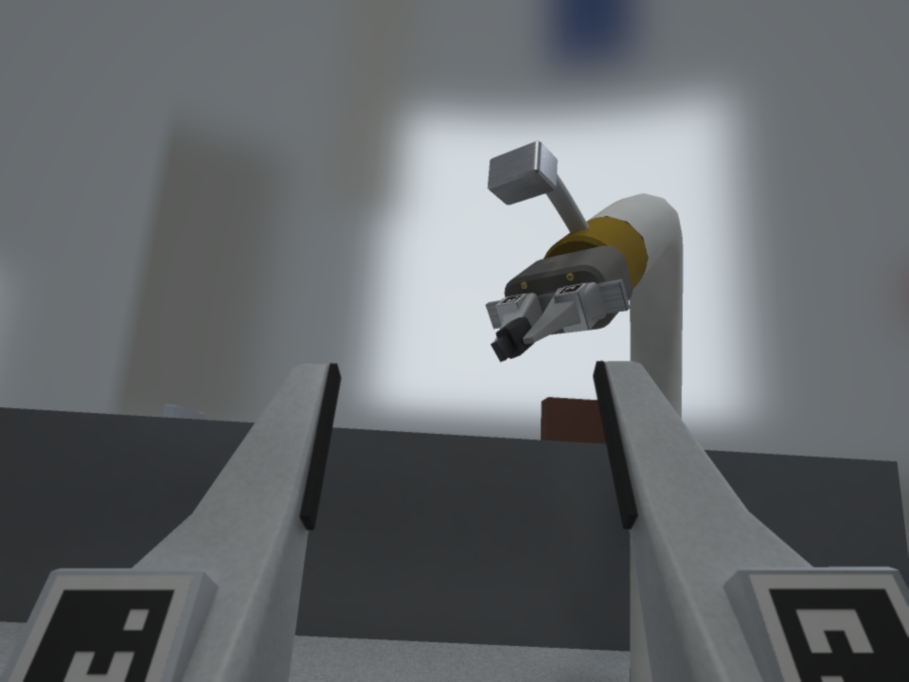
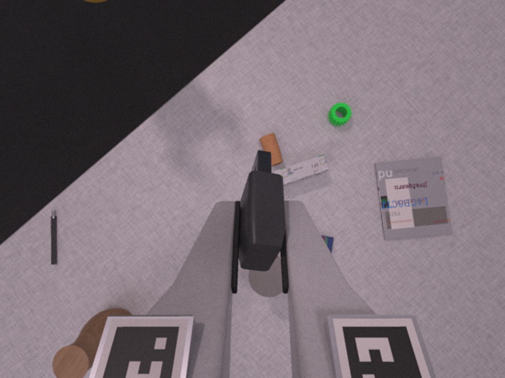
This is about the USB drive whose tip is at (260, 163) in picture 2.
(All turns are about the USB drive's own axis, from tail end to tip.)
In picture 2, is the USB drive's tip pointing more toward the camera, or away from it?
away

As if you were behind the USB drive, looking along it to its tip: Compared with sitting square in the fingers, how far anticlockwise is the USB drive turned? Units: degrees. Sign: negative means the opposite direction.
-14

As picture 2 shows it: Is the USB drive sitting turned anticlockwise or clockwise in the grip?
clockwise

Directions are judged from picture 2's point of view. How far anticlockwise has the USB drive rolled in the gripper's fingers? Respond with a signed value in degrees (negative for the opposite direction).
-14

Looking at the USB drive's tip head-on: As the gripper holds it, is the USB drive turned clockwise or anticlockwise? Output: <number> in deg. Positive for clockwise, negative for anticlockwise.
-14
